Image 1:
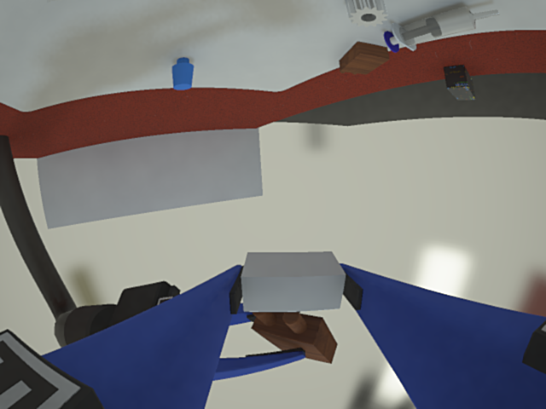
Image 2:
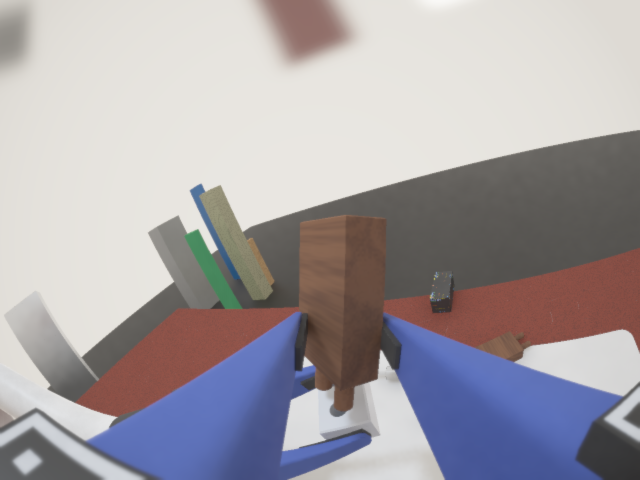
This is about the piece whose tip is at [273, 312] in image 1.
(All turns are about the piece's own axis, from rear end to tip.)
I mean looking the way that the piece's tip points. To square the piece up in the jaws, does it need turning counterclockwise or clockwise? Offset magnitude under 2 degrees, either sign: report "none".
Clockwise

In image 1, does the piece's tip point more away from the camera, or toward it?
Toward

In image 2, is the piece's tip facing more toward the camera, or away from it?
Away

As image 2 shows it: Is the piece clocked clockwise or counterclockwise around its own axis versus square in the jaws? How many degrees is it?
Counterclockwise, 26 degrees

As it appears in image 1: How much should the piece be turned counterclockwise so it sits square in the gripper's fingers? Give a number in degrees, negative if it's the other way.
26

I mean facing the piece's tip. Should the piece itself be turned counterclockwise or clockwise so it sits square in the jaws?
Counterclockwise
